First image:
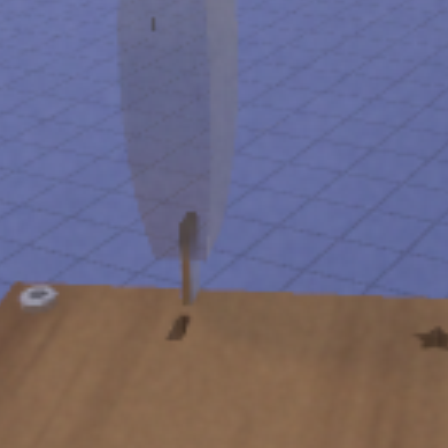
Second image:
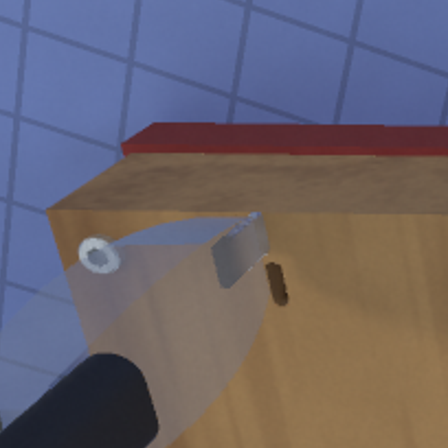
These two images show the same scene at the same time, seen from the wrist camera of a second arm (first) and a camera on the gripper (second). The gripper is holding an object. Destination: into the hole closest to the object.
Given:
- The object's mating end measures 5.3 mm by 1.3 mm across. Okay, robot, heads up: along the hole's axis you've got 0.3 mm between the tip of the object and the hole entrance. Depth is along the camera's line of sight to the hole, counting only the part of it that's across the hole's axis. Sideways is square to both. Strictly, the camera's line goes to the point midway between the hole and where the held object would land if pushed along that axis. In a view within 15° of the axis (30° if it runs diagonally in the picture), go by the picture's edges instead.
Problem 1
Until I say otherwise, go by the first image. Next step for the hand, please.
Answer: Swing the object's rear end 3° left, pivoting on its tip. Shift the object 1.9 mm left and 7.0 mm toward the camera. Then slide it straight in.
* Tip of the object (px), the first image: (191, 296)
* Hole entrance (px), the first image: (179, 327)
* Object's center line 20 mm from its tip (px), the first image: (184, 144)
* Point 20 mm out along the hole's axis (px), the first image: (161, 174)
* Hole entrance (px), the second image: (276, 284)
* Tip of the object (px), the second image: (261, 231)
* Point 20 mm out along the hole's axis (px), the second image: (192, 368)
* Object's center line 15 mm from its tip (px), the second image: (202, 284)
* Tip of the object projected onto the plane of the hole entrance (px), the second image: (262, 230)
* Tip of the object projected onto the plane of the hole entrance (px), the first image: (191, 298)
